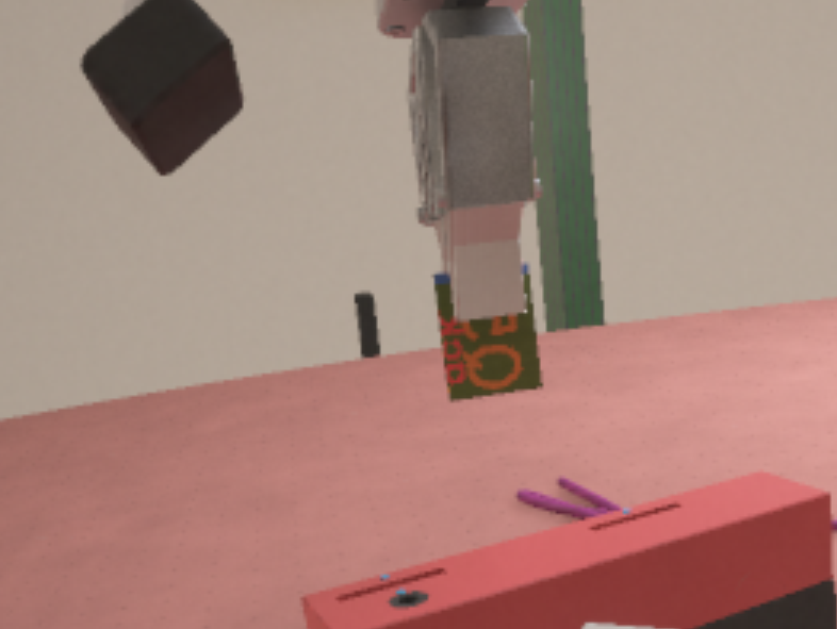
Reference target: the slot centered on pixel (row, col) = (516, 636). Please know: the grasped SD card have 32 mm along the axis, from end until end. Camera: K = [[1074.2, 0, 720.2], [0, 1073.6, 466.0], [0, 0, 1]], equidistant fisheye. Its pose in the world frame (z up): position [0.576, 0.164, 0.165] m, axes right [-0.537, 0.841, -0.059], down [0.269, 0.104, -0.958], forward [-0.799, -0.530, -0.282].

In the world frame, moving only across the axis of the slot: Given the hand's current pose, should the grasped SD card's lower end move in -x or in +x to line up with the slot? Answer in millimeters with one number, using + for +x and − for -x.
-6
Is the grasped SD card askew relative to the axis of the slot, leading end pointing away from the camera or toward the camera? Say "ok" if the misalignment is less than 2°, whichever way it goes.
toward
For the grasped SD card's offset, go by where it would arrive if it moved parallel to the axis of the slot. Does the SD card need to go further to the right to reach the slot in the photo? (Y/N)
Y
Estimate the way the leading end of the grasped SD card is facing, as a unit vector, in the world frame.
[0.06, 0.09, -0.99]
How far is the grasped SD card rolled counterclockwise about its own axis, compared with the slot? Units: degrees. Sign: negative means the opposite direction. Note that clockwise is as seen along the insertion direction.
-14
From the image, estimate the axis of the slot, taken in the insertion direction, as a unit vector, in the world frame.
[0.00, 0.00, -1.00]
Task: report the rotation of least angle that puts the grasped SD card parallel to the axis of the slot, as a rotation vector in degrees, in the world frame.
[-5, 4, 0]
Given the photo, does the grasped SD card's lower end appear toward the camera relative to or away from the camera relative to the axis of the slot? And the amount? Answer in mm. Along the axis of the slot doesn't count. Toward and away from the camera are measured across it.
Unclear from this view: probably between 14 mm away and 25 mm away. I'd look again from closer, or from another side.
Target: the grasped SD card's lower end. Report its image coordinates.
(496, 394)
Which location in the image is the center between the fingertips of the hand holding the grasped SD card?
(487, 316)
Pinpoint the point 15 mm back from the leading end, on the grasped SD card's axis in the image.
(488, 335)
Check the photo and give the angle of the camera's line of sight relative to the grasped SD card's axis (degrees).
85°
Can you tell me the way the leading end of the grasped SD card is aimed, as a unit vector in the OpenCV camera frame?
[0.10, 0.98, 0.18]
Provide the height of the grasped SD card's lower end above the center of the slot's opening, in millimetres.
29 mm
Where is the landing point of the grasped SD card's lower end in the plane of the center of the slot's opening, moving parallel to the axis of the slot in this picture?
(508, 503)
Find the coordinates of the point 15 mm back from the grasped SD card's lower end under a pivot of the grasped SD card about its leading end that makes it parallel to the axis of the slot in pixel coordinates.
(489, 335)
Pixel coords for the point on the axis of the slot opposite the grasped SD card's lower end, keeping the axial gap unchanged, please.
(626, 399)
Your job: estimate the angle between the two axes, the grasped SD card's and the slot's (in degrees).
6°
